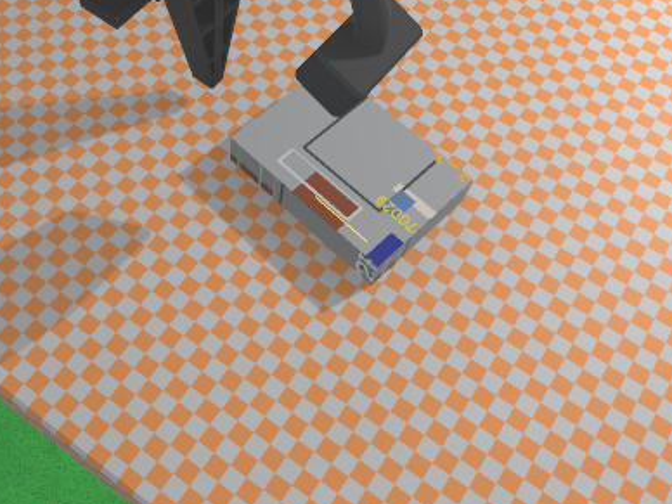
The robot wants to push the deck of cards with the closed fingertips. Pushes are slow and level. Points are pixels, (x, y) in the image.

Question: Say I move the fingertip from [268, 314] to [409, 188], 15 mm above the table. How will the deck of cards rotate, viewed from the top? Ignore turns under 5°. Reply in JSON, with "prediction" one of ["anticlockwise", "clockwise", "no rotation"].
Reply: {"prediction": "anticlockwise"}
